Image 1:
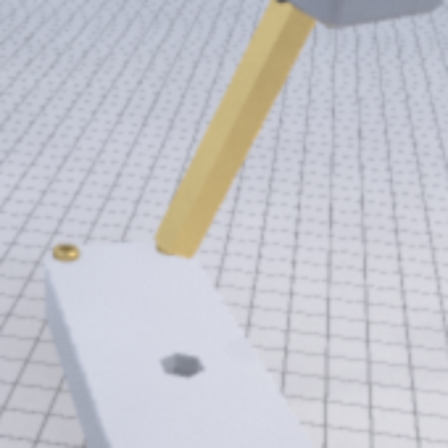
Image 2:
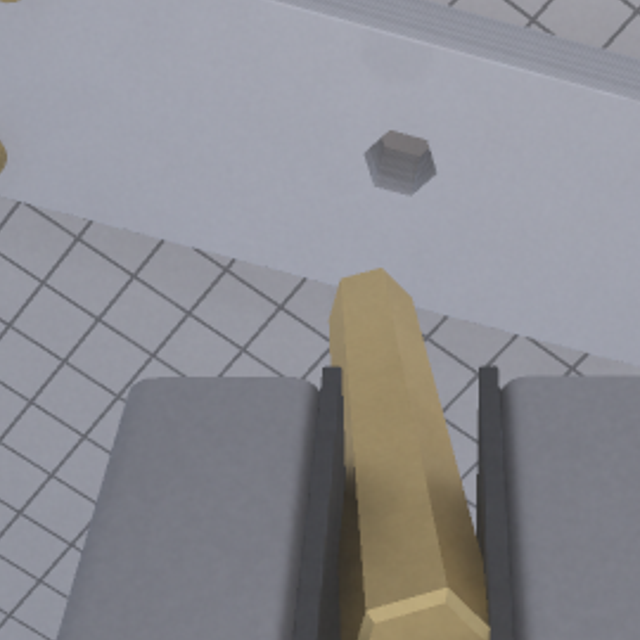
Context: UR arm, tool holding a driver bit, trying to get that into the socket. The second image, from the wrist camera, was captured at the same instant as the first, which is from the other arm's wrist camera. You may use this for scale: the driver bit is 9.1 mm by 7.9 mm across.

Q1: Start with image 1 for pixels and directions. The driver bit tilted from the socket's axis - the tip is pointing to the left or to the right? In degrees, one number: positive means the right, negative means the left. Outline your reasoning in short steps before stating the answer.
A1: Tip at (174, 246)
30 mm back along its center line: (248, 100)
If it were straight, that would be at (186, 85)
The difference has a component of 63.2 px to the right
At about 5.94 px/mm, that's 63.2 / 5.94 = 10.6 mm
Its tail end leans asin(10.6 / 30) = 21° that way, so its tip points to the left
Answer: -21
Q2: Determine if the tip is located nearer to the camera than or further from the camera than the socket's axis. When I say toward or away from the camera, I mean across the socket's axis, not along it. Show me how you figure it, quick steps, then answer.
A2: Image 1: tip at (174, 246), socket at (181, 365)
Image 2: tip at (370, 306), socket at (400, 163)
Let g be the gap along the axis, d the offset away from image 1's camera, and s the offset to the right in image 1
s ≈ -3.2 mm
In image 1 it looks 21.4 mm out along the axis: 0.85 g + 0.53 d = 21.4
In image 2 it looks 0.5 mm across the axis (right is positive): -0.94 d + 0.33 s = 0.5
Solving: g = 26.2 mm, d = -1.7 mm
Answer: nearer
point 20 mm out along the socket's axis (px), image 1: (189, 274)
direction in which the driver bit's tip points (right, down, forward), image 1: [-0.40, 0.78, 0.48]
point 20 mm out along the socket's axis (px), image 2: (379, 247)
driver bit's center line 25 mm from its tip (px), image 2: (380, 377)
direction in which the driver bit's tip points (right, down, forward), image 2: [-0.11, -0.08, 0.99]
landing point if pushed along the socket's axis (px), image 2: (398, 189)
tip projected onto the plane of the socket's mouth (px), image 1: (165, 368)
